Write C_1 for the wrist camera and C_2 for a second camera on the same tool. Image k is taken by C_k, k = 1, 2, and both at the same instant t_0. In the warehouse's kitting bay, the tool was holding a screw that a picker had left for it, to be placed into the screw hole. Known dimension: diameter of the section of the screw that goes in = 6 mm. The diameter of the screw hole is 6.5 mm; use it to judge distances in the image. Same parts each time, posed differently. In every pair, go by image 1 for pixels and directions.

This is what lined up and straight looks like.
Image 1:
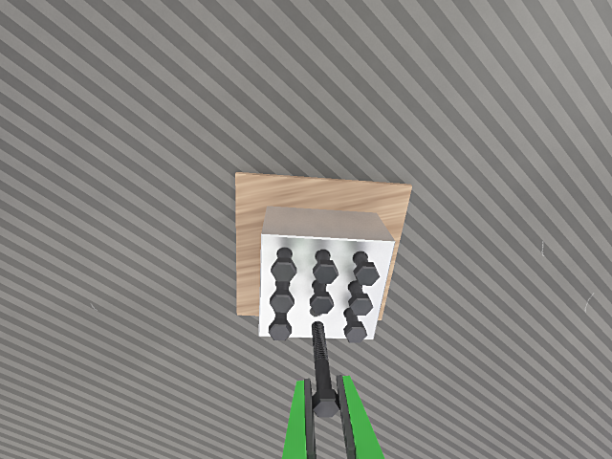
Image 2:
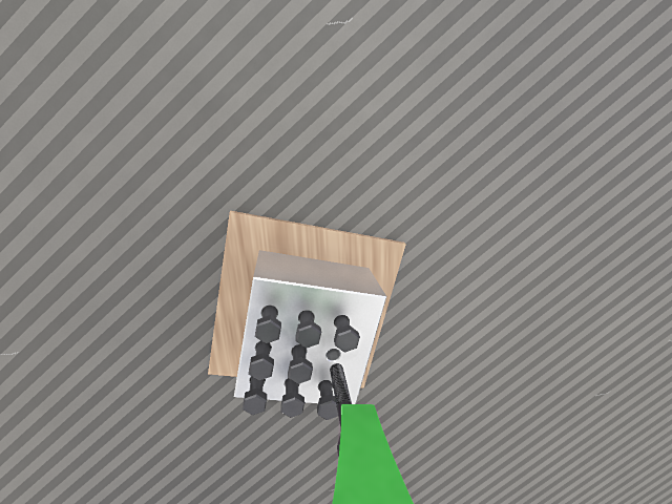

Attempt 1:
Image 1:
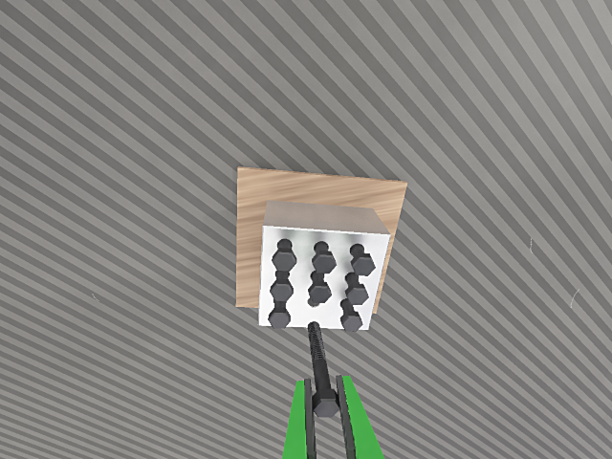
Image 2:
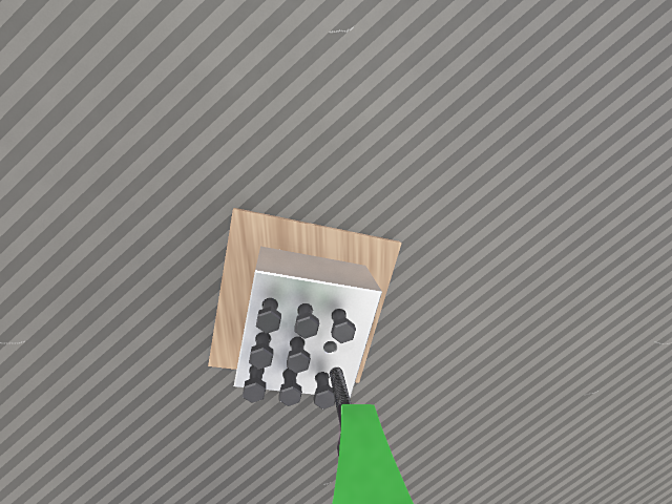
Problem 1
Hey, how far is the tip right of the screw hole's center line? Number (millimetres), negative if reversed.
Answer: -1.4
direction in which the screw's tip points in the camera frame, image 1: [-0.09, -0.41, 0.91]

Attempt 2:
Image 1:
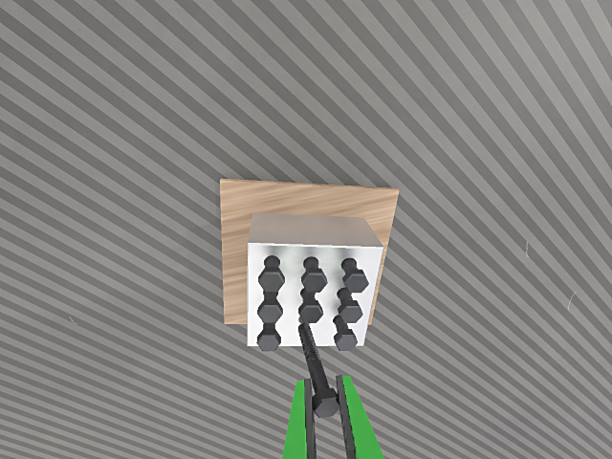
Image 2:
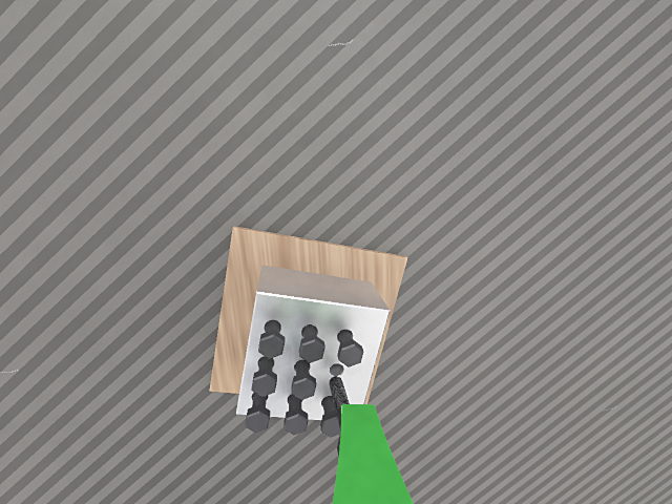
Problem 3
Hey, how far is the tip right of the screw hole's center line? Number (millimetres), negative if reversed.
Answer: -1.2
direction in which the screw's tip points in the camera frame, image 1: [-0.21, -0.40, 0.89]

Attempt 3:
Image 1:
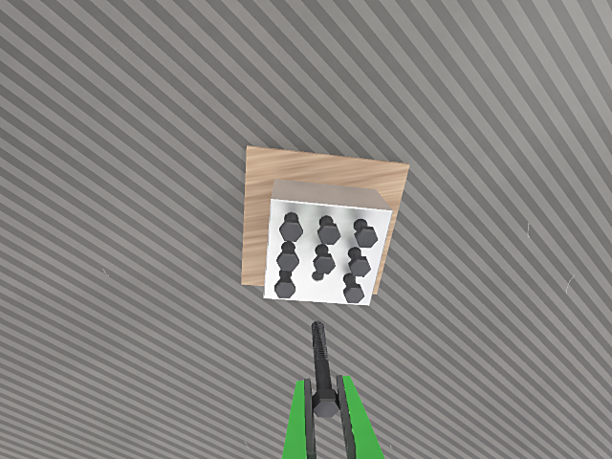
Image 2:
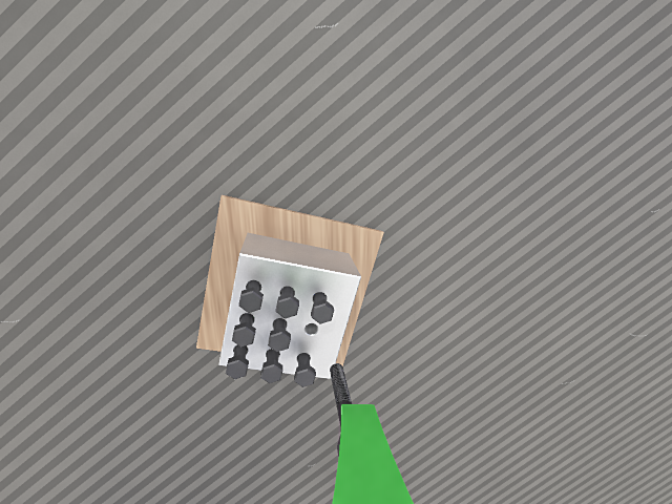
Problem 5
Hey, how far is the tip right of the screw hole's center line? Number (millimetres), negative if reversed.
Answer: -3.0
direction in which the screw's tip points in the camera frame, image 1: [-0.04, -0.42, 0.91]
